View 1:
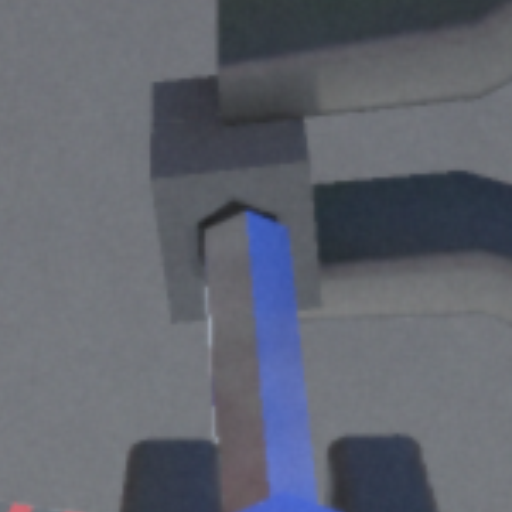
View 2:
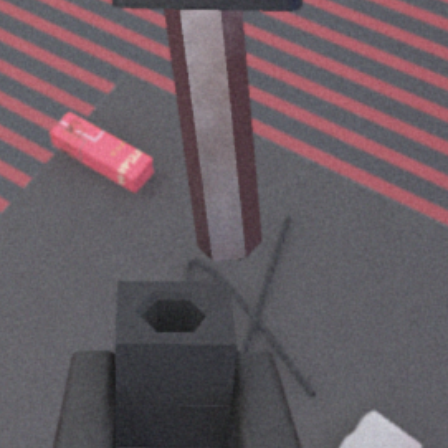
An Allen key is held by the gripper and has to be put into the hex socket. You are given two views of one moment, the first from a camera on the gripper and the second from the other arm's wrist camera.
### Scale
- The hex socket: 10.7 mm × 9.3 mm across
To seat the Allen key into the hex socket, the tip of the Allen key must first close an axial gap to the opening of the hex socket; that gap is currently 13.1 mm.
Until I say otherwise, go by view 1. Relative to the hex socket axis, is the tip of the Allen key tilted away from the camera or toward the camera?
toward
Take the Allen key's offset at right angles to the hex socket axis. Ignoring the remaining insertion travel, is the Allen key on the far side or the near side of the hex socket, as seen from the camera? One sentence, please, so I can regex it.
It is on the near side.
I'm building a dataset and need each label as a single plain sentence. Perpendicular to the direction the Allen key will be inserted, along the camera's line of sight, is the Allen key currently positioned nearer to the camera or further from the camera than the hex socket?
It is positioned nearer to the camera.
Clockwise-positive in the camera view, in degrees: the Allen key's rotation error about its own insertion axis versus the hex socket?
6°
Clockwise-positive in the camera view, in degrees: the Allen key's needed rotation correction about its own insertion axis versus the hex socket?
-6°
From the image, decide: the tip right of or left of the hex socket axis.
right
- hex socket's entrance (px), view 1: [238, 245]
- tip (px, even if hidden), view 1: [245, 243]
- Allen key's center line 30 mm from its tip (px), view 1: [263, 459]
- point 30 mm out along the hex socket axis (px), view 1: [247, 404]
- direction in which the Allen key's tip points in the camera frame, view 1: [-0.01, -0.72, 0.69]
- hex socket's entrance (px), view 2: [174, 311]
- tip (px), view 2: [230, 247]
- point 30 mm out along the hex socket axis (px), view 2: [181, 142]
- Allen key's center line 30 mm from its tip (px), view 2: [208, 57]
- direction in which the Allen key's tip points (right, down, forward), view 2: [0.19, 0.77, 0.61]
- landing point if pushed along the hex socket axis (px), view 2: [224, 315]
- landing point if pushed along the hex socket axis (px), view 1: [241, 181]
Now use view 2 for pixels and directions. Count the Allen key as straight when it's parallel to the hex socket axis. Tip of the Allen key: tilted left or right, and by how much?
Right by 10°
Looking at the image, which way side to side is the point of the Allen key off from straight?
Right
